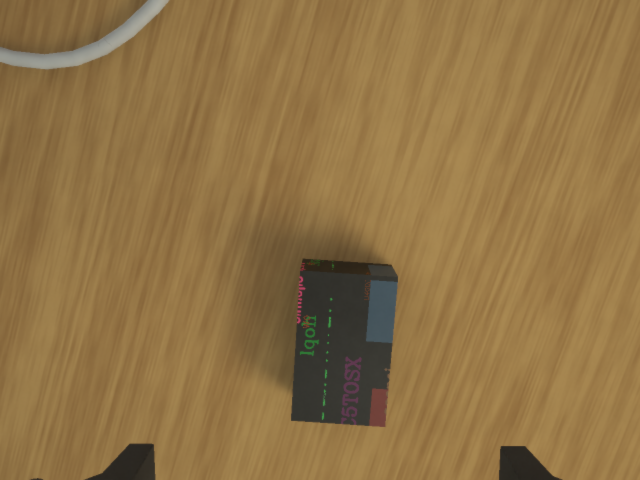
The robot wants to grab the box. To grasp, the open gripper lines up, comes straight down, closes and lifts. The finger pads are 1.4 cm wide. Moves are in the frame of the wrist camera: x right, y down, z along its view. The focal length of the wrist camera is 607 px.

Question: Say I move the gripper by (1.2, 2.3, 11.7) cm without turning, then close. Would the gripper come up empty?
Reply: Yes

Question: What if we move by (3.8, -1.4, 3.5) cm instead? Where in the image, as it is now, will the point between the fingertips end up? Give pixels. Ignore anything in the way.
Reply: (442, 387)

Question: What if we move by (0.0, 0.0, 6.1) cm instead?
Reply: (324, 407)

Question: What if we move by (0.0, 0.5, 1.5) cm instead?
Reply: (325, 465)
